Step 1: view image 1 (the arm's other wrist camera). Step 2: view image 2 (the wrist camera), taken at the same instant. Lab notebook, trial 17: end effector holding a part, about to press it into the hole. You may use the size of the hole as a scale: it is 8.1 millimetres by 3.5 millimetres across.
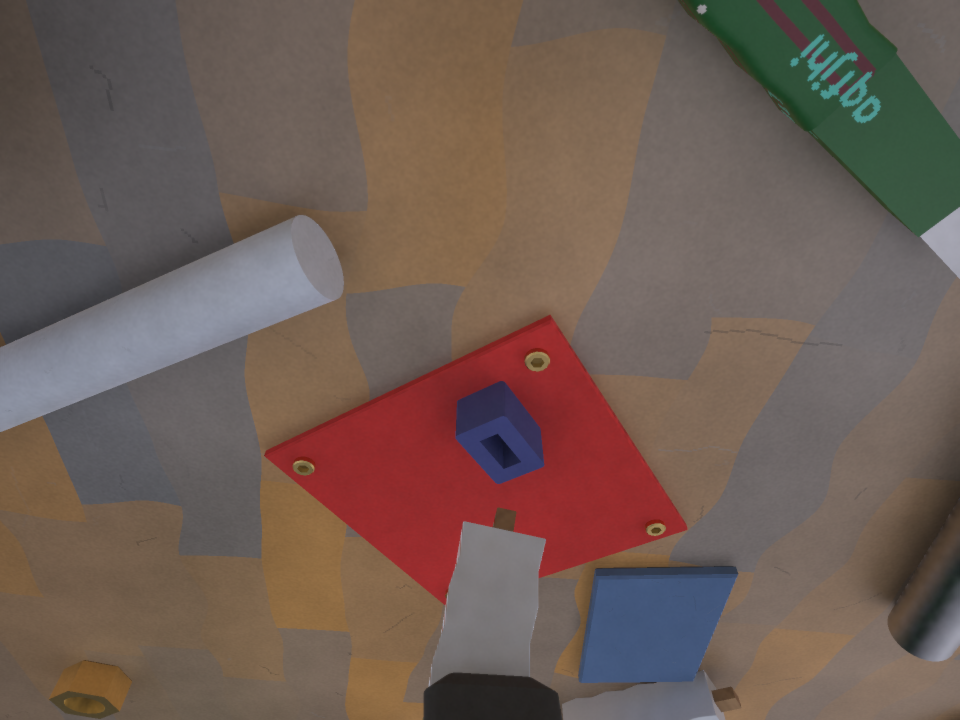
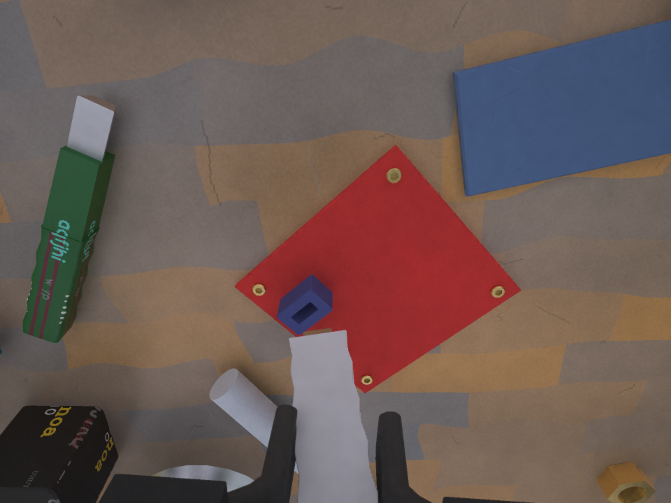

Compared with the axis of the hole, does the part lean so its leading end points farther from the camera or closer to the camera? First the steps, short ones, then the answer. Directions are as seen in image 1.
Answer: If it were straight, the part would be seen about 54° from end-on
It's seen about 59° from end-on
Its tail end leans 59 - 54 = 5° farther from the camera, so its leading end points closer to the camera
Answer: Closer

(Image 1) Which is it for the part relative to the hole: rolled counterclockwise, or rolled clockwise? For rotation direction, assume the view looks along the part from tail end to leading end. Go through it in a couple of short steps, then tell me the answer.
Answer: Across its leading end, its midline runs from (494, 519) to (513, 523)
Matched to the hole, that would run from (495, 522) to (511, 519)
So it's rolled about 38° clockwise
Answer: Clockwise

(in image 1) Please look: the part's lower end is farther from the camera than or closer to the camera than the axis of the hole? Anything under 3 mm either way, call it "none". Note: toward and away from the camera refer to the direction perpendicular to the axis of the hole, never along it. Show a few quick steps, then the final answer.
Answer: Image 1: leading end at (503, 521), hole at (500, 451)
Image 2: leading end at (317, 333), hole at (304, 313)
Let g be the gap along the axis, d the offset away from image 1's camera, and s the offset to the right in image 1
s ≈ 0.1 mm
In image 1 it looks 11.0 mm out along the axis: 0.74 g + 0.68 d = 11.0
In image 2 it looks 4.1 mm across the axis (right is positive): 0.93 d - 0.36 s = 4.1
Solving: g = 10.8 mm, d = 4.4 mm
Answer: Farther

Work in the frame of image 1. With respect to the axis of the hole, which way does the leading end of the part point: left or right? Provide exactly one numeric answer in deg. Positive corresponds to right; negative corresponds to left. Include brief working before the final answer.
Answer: Leading end at (503, 521)
20 mm back along its center line: (482, 647)
If it were straight, that would be at (508, 644)
The difference has a component of 26.1 px left
At about 7.34 px/mm, that's 26.1 / 7.34 = 3.6 mm
Its tail end leans asin(3.6 / 20) = 10° that way, so its leading end points right
Answer: 10

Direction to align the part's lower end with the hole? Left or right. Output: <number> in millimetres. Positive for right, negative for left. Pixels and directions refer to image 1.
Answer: -0.1

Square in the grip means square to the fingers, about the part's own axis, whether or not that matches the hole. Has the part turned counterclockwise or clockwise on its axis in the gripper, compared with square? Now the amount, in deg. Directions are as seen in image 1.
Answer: Counterclockwise, 6°
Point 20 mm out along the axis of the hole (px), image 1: (504, 554)
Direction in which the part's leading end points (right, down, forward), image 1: [0.17, -0.69, 0.71]
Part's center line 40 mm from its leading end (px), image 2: (336, 483)
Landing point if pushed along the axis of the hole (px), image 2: (319, 310)
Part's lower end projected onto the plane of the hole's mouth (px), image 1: (501, 469)

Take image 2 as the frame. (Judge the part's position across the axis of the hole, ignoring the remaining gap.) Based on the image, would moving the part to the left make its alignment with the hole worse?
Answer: No

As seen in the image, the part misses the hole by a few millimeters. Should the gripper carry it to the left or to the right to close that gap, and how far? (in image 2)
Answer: To the left, 4.2 mm

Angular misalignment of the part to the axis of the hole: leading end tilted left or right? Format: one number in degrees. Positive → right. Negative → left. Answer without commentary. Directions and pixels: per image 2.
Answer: -8

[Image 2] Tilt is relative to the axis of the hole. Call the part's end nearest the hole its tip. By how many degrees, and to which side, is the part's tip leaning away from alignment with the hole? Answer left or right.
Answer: 8 degrees, left
